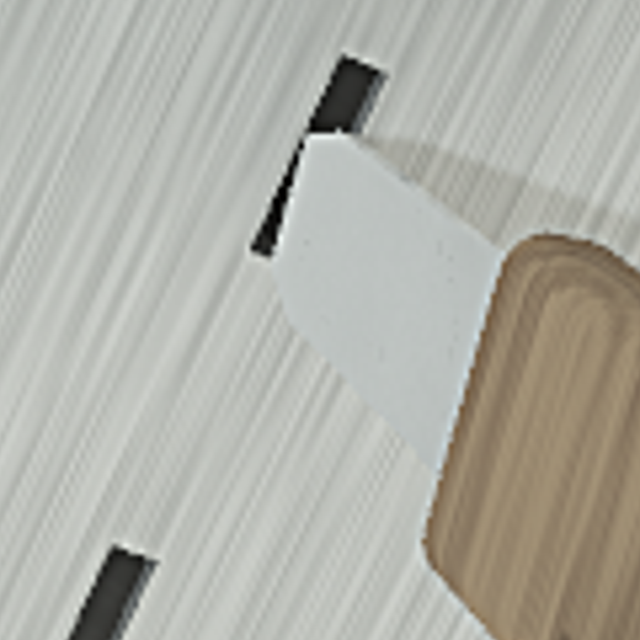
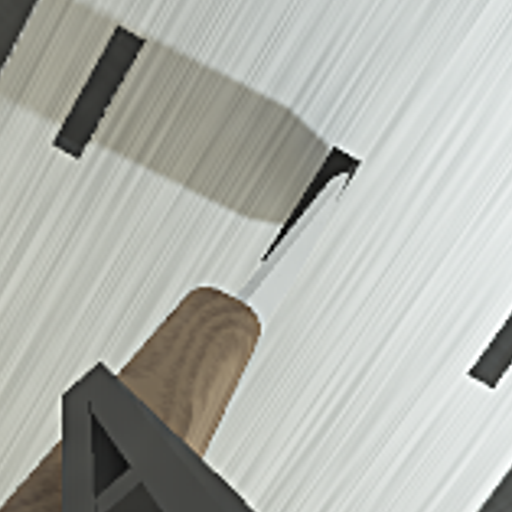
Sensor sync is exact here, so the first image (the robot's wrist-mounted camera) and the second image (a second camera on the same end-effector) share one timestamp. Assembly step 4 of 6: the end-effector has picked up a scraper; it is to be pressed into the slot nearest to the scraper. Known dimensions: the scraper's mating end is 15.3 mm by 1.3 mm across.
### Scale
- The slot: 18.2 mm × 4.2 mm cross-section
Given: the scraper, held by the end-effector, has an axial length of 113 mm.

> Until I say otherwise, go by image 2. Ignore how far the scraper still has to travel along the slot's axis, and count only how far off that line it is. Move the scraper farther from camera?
Yes
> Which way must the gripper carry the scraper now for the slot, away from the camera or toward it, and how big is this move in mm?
Away from the camera, 2 mm.
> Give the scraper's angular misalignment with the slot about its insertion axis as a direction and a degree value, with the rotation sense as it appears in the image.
anticlockwise 7 deg
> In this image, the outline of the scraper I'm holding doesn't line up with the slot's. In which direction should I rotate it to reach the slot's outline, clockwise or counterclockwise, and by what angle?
Clockwise, 7°.
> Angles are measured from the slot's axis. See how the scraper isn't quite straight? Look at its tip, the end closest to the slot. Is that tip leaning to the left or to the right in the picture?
Right
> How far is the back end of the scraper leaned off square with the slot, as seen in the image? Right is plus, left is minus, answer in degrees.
-16°
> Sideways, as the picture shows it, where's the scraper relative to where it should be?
Too far right
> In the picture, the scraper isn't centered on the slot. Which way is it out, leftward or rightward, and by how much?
Rightward, 2 mm
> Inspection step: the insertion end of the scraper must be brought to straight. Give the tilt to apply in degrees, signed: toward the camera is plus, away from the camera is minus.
-2°
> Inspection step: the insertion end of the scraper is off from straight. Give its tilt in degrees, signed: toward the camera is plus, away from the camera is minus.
2°
